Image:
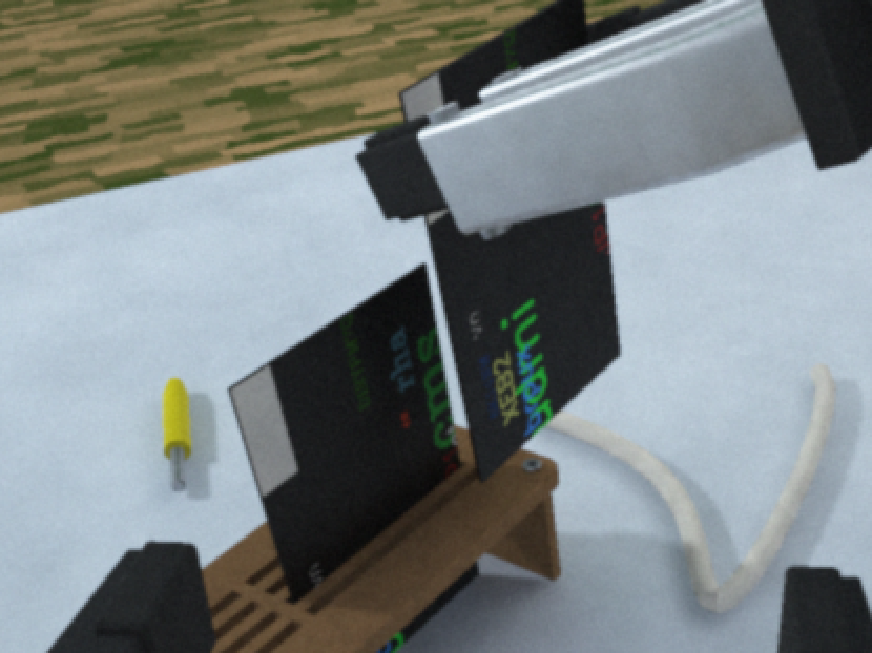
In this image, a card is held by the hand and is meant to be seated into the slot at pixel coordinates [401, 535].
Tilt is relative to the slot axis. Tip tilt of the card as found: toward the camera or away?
As found, the tip is tilted 2.0° away from the camera.

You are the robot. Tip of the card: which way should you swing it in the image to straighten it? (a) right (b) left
b

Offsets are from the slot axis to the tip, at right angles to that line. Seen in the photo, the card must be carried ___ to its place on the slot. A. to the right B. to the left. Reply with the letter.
B

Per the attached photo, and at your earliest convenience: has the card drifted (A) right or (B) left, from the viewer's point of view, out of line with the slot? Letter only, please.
A

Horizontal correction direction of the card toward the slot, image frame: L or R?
L

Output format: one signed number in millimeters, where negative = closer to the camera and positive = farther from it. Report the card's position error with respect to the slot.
19.9
